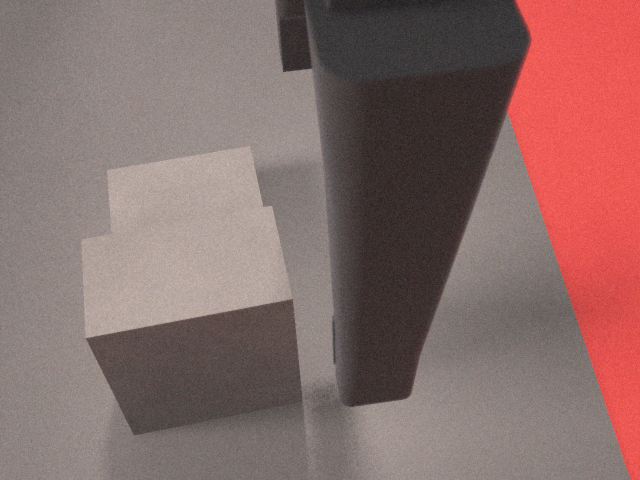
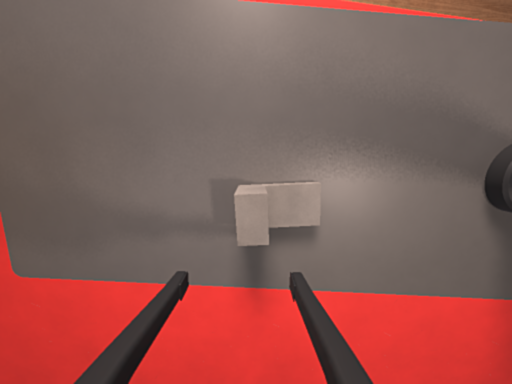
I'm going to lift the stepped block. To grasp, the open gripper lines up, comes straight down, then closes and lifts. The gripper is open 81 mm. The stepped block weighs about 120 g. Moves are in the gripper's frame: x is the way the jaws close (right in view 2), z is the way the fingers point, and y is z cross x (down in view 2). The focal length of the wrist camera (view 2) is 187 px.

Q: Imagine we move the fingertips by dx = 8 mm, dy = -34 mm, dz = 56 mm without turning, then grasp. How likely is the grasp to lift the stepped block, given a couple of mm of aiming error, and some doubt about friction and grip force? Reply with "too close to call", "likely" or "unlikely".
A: likely
